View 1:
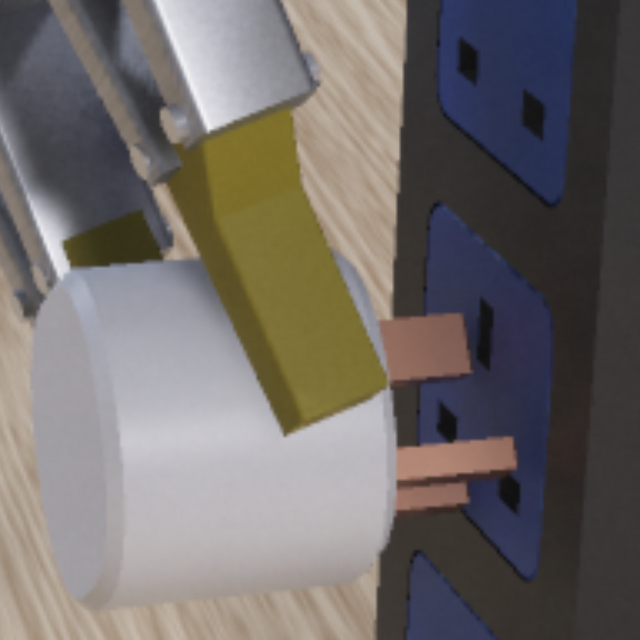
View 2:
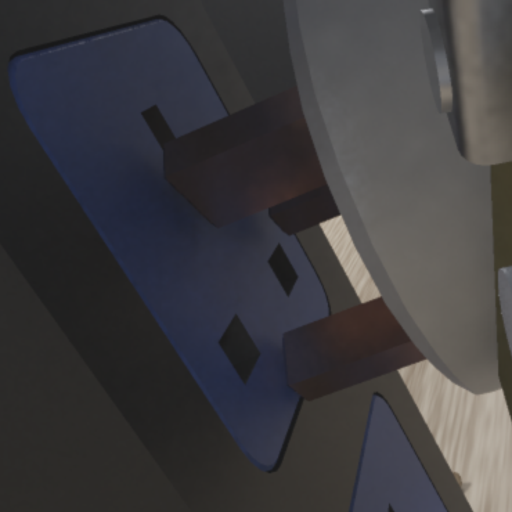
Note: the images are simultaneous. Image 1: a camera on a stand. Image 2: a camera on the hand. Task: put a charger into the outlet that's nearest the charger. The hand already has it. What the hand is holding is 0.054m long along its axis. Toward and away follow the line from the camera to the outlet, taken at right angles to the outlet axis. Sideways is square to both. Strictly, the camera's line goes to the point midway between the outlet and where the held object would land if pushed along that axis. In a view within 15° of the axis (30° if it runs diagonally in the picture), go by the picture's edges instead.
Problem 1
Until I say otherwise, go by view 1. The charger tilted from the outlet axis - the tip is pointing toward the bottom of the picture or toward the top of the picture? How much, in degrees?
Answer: 0°
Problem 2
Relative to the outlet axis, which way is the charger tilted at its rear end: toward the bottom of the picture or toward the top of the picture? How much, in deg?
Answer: 0°
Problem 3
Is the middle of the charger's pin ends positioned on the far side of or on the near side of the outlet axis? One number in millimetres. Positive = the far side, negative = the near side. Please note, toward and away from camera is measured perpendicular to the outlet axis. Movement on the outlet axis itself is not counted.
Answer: 1
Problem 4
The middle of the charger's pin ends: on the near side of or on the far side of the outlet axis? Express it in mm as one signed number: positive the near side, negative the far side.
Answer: -1
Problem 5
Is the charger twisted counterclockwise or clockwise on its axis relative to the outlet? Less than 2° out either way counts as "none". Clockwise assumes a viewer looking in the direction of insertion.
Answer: counterclockwise
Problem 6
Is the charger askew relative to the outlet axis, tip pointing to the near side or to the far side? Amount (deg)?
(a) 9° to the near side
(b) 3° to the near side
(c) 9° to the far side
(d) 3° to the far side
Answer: b
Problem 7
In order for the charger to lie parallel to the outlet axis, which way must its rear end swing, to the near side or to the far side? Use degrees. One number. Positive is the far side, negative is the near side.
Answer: -3
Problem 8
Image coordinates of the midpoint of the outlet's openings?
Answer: (481, 388)
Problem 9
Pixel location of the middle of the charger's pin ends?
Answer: (475, 402)
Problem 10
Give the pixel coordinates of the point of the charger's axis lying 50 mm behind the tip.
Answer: (94, 441)
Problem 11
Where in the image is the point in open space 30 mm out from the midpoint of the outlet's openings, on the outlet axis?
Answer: (258, 409)
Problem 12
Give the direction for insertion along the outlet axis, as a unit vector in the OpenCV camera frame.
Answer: [0.97, -0.09, 0.23]
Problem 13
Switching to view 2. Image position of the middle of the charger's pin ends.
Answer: (233, 234)
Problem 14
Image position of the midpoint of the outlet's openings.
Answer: (215, 222)
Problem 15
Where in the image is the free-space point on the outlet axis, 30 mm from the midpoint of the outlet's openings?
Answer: (495, 94)
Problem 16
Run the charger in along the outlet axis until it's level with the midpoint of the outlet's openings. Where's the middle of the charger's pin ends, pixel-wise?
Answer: (225, 238)
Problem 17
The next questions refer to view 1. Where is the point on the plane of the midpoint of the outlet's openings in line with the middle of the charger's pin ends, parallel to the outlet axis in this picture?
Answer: (481, 402)
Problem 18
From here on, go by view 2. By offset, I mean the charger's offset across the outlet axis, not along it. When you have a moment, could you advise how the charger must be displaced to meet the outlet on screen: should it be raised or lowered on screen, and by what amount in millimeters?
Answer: Raised, 2 mm
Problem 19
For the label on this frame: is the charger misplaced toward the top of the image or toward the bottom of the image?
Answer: Bottom
